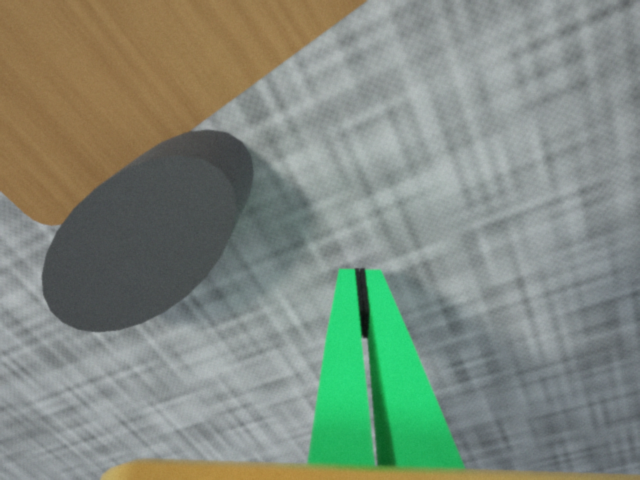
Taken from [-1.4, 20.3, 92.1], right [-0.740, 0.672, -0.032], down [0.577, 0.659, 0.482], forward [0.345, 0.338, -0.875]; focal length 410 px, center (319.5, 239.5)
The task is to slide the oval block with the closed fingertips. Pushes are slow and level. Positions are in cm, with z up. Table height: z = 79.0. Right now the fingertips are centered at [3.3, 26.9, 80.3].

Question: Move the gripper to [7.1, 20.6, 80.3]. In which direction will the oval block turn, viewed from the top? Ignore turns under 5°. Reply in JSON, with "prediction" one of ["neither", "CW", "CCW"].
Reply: {"prediction": "CCW"}

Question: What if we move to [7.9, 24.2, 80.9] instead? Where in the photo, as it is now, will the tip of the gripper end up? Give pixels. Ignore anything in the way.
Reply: [208, 312]
